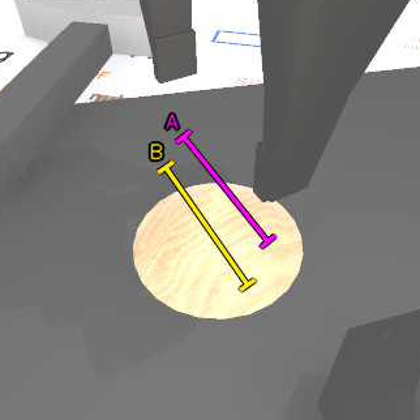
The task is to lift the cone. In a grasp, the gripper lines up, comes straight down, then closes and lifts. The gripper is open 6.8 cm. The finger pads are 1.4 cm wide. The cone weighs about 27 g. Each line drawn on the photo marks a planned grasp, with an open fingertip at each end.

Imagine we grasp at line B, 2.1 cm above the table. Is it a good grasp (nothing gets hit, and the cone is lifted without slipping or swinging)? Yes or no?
No
